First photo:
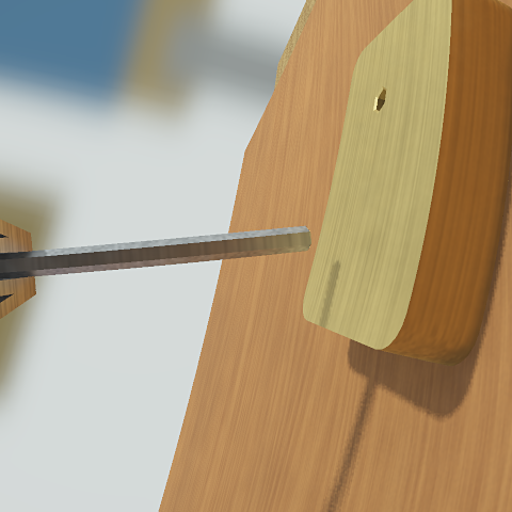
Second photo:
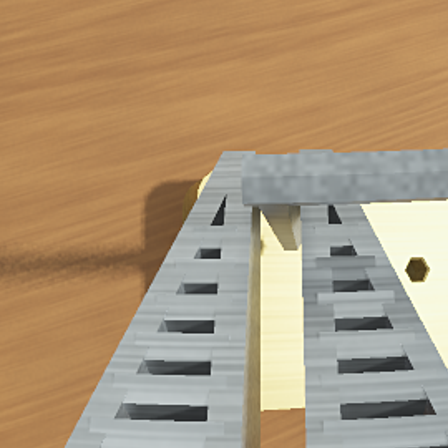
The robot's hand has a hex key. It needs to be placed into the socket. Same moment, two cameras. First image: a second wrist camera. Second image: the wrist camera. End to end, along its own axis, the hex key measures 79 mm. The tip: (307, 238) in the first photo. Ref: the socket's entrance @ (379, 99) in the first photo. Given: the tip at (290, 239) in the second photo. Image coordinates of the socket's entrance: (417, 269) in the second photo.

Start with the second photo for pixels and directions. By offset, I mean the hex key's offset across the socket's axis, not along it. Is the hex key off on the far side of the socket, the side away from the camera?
No

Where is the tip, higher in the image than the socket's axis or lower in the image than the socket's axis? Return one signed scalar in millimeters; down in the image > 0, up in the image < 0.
-10.8

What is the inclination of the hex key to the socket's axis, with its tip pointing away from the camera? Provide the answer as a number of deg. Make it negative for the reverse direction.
21

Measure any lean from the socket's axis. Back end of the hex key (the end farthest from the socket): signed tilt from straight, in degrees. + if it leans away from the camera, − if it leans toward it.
-21°
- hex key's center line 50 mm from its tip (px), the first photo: (48, 262)
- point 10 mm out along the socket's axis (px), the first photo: (334, 83)
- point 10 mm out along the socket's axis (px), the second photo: (442, 265)
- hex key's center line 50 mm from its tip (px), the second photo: (281, 212)
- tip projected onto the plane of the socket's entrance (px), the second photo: (278, 243)
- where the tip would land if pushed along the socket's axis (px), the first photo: (339, 247)
